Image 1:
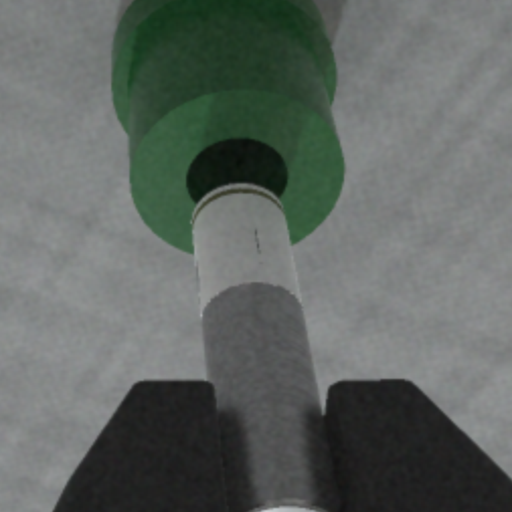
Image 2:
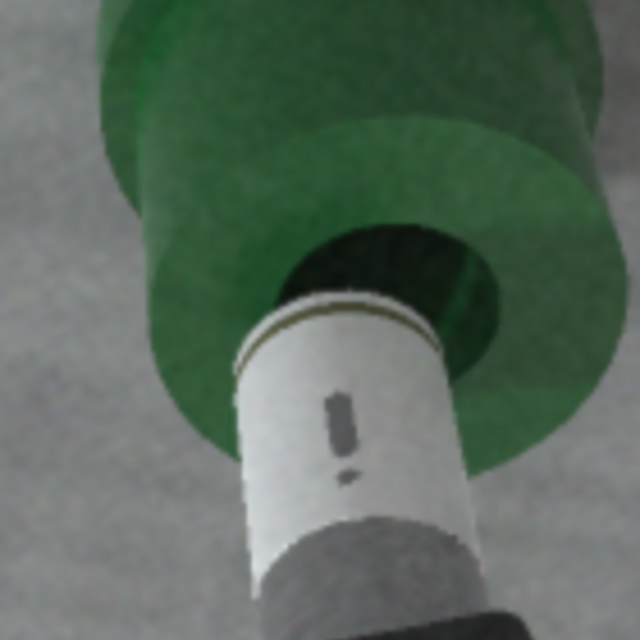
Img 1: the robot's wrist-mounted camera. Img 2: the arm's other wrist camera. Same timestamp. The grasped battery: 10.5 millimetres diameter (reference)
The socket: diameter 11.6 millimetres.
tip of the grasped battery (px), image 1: (237, 218)
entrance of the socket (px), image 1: (236, 179)
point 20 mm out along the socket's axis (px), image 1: (253, 297)
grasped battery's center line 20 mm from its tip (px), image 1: (255, 343)
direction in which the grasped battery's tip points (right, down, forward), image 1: [0.00, -0.59, 0.81]
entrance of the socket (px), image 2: (387, 314)
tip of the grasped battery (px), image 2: (338, 369)
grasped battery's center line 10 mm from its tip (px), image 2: (357, 502)
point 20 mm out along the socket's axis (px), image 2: (434, 585)
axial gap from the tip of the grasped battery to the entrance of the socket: 4 mm
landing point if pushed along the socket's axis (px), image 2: (331, 326)
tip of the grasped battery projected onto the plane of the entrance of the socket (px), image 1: (235, 199)

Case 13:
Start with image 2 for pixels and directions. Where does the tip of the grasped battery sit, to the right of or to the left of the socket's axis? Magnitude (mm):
3 mm left

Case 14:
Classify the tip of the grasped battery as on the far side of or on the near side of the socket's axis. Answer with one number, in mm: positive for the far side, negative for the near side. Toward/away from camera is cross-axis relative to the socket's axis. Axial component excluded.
0
